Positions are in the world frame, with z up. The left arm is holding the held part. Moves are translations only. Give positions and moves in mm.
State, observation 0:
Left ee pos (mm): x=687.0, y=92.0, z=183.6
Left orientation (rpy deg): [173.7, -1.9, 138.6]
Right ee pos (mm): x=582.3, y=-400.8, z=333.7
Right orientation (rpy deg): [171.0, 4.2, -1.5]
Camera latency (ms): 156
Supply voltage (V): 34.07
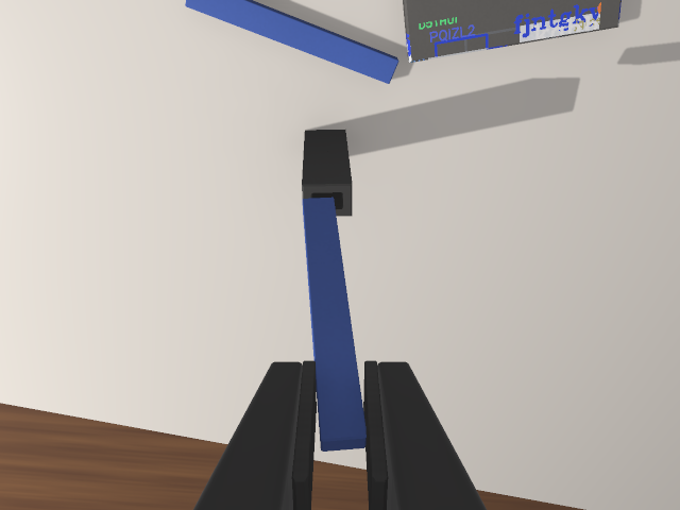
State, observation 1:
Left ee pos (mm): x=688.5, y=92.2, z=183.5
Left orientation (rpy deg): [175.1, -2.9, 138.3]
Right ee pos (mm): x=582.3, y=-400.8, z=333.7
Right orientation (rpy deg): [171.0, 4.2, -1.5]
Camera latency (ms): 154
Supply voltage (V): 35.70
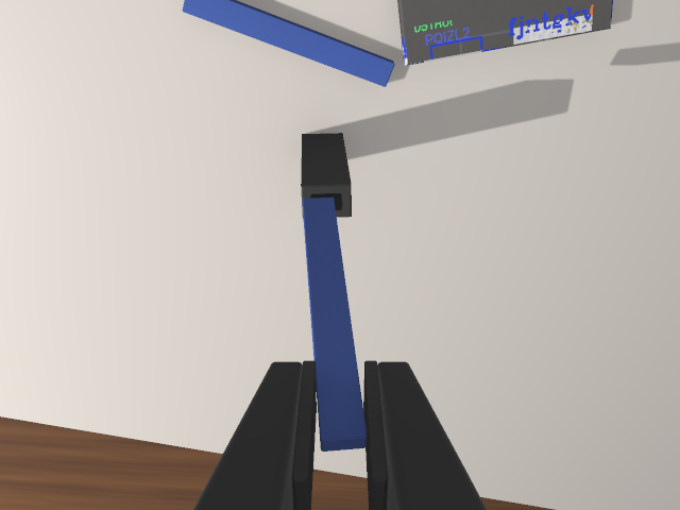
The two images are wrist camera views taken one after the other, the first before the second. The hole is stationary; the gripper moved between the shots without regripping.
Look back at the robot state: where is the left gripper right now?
x=688.5, y=92.2, z=183.5
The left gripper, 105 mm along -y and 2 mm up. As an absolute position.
x=688.5, y=-12.8, z=185.5
